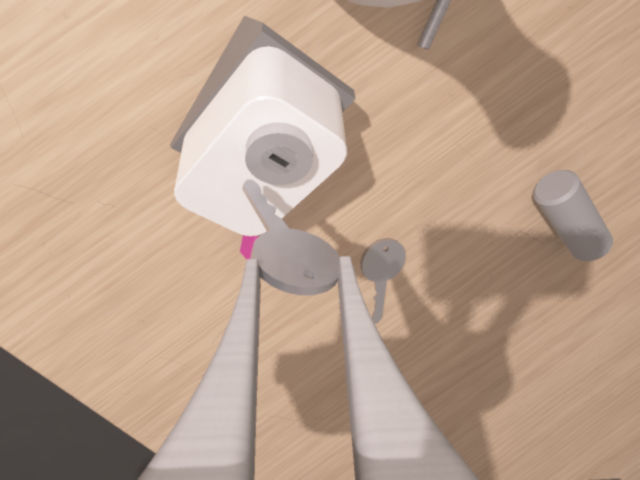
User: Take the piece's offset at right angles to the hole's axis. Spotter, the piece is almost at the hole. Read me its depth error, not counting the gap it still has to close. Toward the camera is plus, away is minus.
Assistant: -6 mm

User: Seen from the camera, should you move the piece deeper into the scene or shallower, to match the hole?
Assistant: Shallower

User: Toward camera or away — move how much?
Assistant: 6 mm toward the camera.

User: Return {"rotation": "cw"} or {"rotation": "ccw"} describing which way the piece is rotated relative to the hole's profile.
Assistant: {"rotation": "ccw"}

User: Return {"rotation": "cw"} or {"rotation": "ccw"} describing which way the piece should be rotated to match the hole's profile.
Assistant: {"rotation": "cw"}

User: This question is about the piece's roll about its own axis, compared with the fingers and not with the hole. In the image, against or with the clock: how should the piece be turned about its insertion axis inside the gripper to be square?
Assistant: against the clock

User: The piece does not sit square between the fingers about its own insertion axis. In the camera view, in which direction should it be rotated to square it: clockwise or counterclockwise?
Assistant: Counterclockwise

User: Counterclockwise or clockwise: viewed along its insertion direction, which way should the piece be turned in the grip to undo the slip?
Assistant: It should be turned counterclockwise in the grip.

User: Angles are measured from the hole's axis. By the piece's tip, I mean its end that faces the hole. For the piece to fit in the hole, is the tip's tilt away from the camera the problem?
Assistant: Yes

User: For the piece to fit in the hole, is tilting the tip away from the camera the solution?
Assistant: No

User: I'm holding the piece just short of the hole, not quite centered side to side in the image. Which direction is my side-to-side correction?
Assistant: Rightward.

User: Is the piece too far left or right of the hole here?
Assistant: left

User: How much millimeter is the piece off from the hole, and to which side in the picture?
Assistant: 10 mm to the left

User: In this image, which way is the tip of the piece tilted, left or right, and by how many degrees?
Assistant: Left, 21 degrees

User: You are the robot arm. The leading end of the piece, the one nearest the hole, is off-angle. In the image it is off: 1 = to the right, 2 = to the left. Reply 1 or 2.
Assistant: 2

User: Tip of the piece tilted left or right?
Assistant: Left
